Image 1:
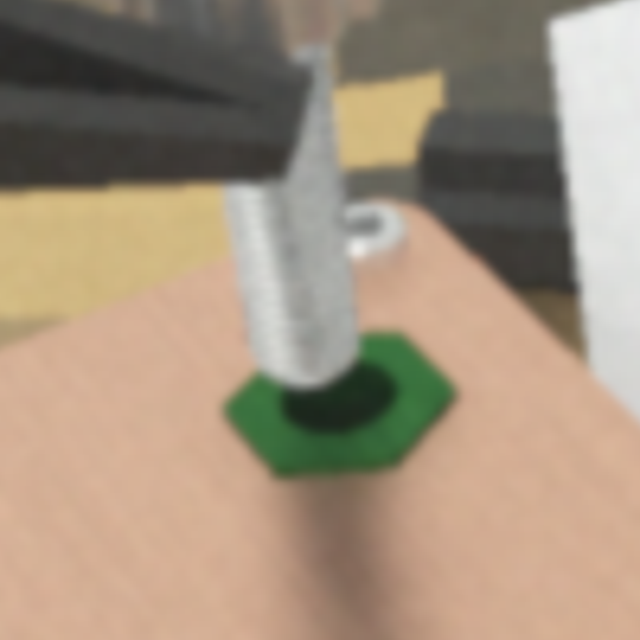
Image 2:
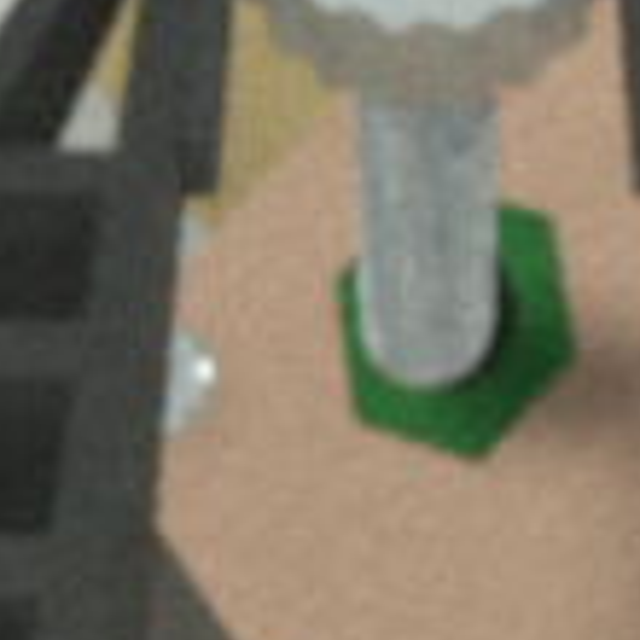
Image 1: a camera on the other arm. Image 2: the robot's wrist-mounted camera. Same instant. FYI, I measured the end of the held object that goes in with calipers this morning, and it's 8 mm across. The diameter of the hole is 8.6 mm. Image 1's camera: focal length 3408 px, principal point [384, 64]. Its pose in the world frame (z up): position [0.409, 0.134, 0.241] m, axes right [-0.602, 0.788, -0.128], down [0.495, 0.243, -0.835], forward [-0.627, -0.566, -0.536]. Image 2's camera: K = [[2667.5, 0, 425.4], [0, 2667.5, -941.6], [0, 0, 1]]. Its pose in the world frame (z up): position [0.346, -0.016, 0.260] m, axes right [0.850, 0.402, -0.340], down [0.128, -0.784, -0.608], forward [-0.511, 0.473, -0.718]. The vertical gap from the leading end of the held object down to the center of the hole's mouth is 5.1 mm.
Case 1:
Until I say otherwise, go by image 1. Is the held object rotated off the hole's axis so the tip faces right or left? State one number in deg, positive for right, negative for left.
-1
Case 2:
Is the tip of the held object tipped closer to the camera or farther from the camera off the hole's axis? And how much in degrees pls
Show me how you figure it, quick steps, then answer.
If it were straight, the held object would be seen about 53° from end-on
It's seen about 32° from end-on
Its rear end leans 53 - 32 = 21° closer to the camera, so its tip points farther from the camera
So: 21 degrees farther
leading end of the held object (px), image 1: [304, 340]
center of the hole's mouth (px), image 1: [338, 396]
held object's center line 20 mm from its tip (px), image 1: [281, 177]
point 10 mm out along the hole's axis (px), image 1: [318, 282]
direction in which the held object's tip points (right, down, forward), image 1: [0.05, 0.59, 0.80]
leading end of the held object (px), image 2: [425, 322]
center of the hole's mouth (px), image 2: [450, 315]
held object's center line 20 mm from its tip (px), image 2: [425, 166]
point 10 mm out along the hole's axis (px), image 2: [394, 269]
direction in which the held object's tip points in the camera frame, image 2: [0.00, 0.75, 0.67]
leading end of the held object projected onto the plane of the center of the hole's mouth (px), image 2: [453, 344]
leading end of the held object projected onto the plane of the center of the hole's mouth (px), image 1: [314, 397]
